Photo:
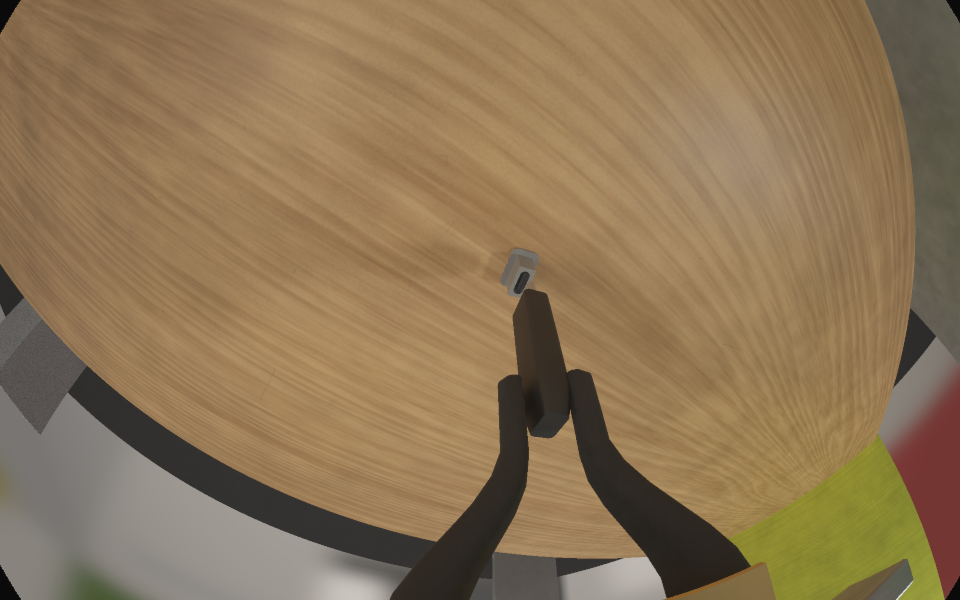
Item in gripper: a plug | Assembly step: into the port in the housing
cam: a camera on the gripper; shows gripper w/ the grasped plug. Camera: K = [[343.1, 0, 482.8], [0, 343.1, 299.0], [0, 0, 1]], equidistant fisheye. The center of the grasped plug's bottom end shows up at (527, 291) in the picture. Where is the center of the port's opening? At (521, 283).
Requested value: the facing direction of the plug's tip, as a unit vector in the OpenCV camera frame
[0.00, -0.58, 0.81]
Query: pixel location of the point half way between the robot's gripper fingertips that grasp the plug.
(543, 380)
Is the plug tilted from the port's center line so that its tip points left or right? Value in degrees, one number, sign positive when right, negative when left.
0
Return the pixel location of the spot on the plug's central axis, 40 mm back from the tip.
(545, 398)
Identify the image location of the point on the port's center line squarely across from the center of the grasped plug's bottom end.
(523, 296)
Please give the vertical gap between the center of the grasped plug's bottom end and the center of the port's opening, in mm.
8 mm
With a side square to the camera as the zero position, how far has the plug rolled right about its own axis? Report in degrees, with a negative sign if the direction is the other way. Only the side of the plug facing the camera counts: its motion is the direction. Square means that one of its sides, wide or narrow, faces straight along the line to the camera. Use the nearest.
30
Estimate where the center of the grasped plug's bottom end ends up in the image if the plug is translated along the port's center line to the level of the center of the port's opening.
(524, 278)
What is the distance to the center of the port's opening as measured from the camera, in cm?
11.1 cm
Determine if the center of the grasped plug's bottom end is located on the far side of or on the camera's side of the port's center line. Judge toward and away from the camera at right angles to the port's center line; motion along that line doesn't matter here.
camera's side
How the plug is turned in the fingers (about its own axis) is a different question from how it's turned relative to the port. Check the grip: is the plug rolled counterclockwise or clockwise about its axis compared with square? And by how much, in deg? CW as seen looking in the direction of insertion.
clockwise, 22°
